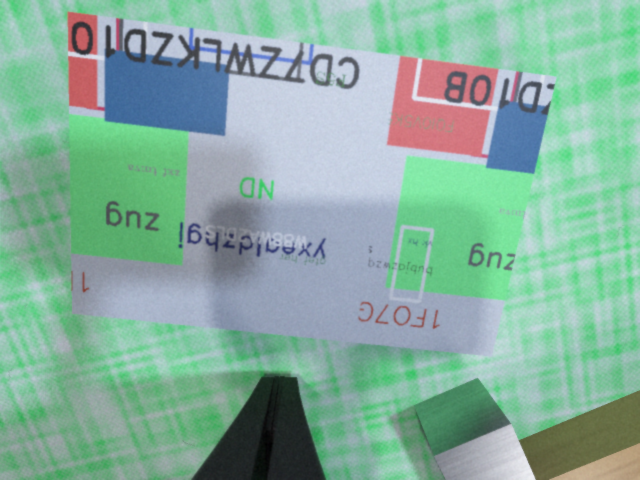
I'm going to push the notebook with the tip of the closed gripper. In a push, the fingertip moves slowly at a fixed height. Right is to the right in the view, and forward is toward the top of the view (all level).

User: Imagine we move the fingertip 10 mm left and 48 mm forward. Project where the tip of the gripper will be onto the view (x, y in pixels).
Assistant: (244, 266)

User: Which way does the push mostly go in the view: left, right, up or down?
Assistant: up

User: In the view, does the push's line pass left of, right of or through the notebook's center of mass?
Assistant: Left of it

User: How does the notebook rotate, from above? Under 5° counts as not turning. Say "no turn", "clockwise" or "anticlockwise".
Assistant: clockwise
